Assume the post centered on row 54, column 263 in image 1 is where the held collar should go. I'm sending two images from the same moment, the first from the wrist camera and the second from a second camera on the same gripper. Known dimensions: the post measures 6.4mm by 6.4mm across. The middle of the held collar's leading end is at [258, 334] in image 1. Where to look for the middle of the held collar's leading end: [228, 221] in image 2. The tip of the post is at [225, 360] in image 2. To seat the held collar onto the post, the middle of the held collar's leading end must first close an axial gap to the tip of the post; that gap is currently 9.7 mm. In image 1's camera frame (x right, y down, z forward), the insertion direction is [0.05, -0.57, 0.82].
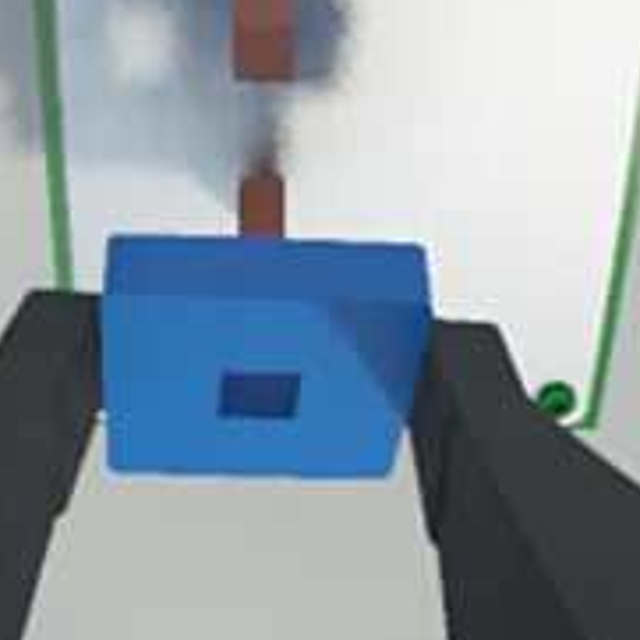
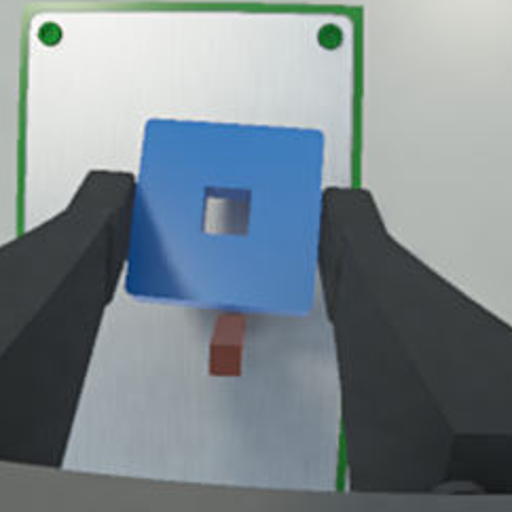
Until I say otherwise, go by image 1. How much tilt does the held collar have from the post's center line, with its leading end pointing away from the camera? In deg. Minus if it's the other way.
-17
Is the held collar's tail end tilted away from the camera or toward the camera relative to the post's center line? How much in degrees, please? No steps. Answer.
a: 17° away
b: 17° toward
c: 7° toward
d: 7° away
a
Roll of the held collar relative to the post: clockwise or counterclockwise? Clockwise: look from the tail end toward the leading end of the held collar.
Clockwise
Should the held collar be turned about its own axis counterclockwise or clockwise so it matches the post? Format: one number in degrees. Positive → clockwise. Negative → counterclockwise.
-3
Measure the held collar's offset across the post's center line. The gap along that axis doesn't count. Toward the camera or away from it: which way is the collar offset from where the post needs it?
Away
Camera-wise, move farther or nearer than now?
Nearer
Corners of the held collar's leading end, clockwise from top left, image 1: [105, 229], [429, 240], [386, 421], [110, 414]
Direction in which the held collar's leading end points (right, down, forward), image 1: [0.02, -0.79, 0.62]
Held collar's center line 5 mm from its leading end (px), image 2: [227, 215]
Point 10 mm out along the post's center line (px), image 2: [222, 373]
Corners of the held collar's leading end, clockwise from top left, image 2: [151, 131], [323, 144], [310, 317], [130, 301]
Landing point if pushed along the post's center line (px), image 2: [230, 218]
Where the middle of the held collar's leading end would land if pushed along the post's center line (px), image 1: [258, 284]
